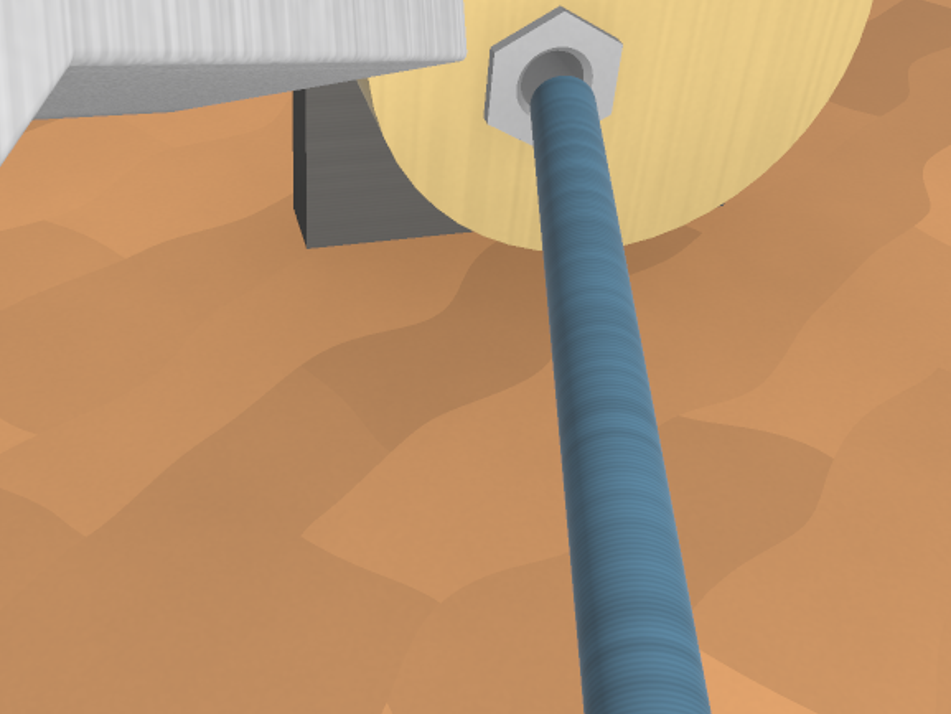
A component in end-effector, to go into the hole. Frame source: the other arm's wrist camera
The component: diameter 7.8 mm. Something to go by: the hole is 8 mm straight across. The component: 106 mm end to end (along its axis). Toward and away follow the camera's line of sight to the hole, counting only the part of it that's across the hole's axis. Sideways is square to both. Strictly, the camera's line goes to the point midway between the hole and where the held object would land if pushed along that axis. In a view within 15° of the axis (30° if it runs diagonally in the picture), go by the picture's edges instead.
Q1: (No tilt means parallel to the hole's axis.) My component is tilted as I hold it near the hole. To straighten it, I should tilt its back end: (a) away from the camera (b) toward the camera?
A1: a

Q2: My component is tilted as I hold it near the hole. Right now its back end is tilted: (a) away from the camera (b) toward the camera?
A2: b

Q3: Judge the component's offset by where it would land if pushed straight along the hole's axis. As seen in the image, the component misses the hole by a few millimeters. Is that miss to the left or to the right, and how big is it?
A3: To the left, 0.7 mm

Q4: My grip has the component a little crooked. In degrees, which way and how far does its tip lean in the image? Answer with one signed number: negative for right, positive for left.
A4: -13°
